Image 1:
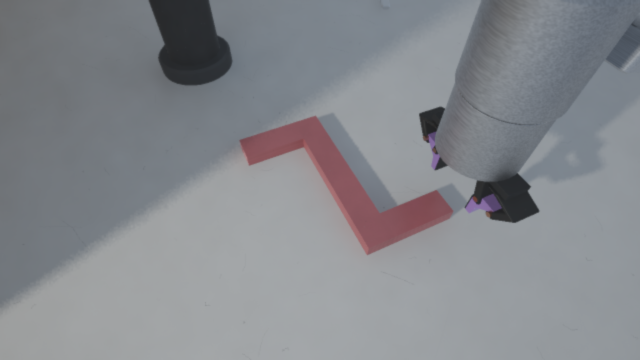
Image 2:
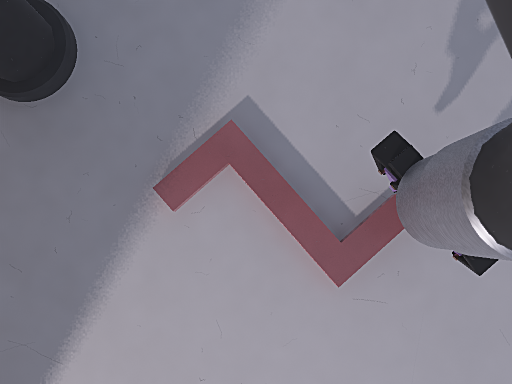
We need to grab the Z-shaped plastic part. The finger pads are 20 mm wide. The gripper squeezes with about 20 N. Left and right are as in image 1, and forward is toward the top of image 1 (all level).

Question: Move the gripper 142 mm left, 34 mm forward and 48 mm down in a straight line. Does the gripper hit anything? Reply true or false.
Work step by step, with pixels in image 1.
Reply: Path of the gripper's tip: (458, 184) to (298, 185)
Height above the table: 41 mm to -7 mm
After 87 mm, a finger hits the Z-shaped plastic part at (362, 205).
Answer: true
